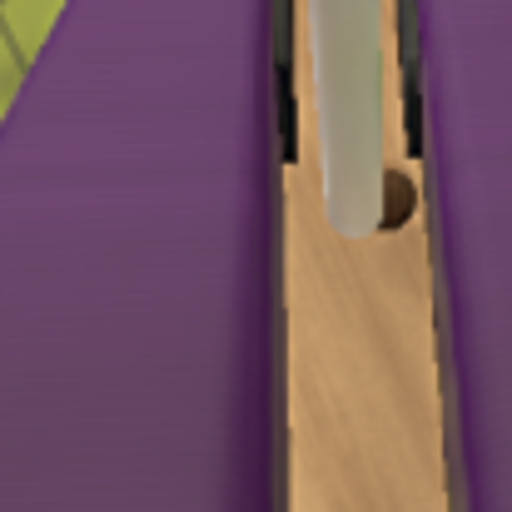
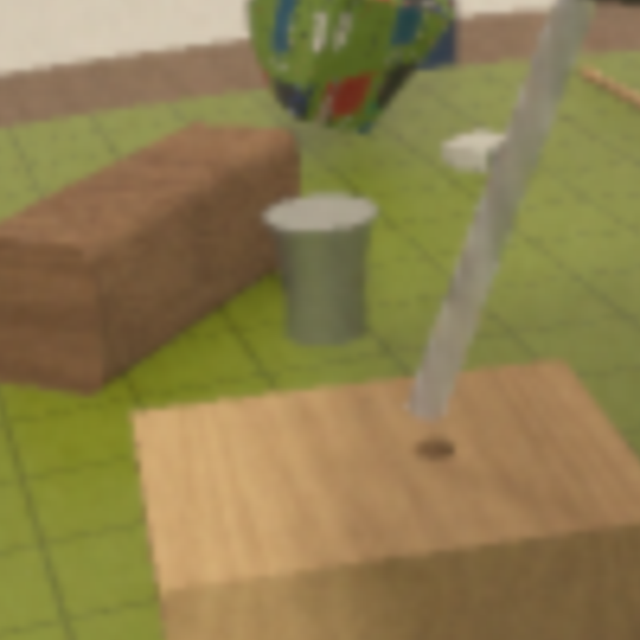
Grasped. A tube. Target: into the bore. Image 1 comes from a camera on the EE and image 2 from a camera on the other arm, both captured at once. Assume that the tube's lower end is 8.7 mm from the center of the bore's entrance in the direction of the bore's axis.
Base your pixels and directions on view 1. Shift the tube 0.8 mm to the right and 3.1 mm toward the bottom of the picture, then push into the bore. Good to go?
No. That move goes the wrong way. Tilt the tube's rear end 20° to the left, pivoting on its tip. Move the tube 0.8 mm to the right and 3.1 mm toward the top of the picture. Then push it straight in.
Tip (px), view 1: [354, 206]
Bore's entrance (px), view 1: [387, 198]
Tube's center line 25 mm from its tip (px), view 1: [350, 128]
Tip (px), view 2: [425, 410]
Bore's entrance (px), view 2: [435, 448]
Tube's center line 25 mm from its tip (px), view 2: [471, 283]
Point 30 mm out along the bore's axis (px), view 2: [429, 288]
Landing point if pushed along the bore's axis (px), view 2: [426, 456]
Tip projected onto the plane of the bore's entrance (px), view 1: [381, 228]
